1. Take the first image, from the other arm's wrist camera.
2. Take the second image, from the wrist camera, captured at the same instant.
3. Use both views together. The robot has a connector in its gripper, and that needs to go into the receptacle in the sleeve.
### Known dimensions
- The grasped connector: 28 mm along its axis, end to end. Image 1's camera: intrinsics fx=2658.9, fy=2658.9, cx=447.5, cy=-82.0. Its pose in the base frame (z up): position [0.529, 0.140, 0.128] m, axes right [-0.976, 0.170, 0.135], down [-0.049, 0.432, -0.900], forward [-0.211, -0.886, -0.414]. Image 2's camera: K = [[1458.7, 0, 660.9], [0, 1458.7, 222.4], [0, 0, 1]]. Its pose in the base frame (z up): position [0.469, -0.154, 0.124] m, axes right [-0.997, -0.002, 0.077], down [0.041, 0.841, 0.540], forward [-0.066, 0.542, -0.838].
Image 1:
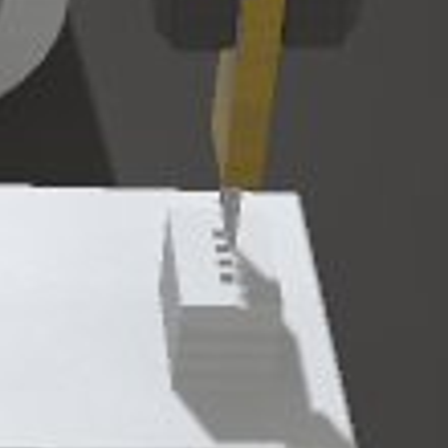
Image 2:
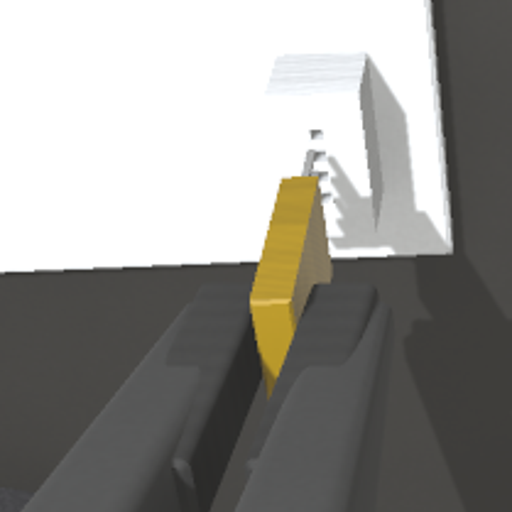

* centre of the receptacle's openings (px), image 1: [224, 256]
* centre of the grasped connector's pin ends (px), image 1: [226, 225]
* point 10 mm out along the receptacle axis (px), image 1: [234, 166]
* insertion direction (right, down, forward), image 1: [-0.13, 0.90, 0.41]
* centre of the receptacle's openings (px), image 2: [321, 167]
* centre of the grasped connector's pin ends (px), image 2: [316, 184]
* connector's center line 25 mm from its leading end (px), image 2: [284, 330]
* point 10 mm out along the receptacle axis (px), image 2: [309, 219]
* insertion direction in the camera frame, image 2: [-0.08, -0.54, 0.84]
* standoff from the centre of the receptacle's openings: 3.4 mm
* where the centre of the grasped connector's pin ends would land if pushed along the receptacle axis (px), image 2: [320, 167]
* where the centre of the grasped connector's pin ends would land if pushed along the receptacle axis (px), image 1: [223, 255]
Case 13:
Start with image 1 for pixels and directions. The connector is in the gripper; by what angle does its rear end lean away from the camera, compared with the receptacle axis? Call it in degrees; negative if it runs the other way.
0
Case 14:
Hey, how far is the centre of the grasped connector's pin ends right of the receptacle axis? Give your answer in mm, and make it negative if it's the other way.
-0.1
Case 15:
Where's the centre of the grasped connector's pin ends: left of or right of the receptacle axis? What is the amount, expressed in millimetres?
left, 0.1 mm
